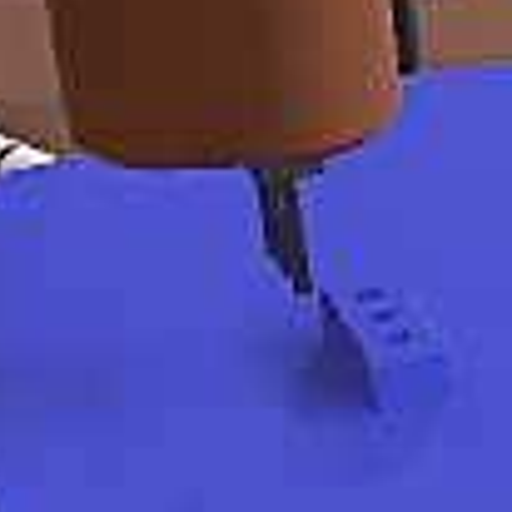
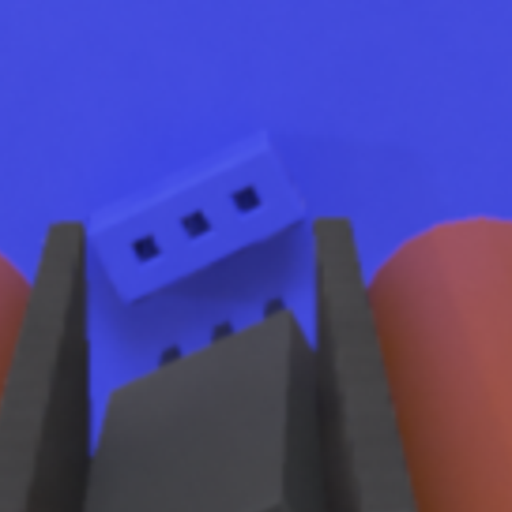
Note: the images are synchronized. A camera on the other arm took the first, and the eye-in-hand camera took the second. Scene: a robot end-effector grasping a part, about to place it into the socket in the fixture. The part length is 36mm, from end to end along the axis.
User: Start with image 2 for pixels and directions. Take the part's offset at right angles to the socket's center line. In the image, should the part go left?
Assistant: Yes
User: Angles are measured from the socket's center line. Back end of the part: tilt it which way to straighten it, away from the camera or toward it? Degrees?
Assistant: Toward the camera, 2°
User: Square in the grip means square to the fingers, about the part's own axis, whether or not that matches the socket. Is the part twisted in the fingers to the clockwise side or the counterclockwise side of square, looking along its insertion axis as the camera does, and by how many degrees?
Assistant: the counterclockwise side, 26 degrees
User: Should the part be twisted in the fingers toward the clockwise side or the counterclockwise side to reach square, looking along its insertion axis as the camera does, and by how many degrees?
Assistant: the clockwise side, 26 degrees
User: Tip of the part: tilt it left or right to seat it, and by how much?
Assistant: Left by 3°
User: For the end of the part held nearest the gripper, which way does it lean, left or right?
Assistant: left
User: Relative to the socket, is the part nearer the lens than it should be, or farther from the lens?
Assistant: Farther
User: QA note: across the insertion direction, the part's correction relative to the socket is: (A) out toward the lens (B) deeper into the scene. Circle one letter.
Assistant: A
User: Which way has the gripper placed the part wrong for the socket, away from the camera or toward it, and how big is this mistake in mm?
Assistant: Away from the camera, 5.4 mm.
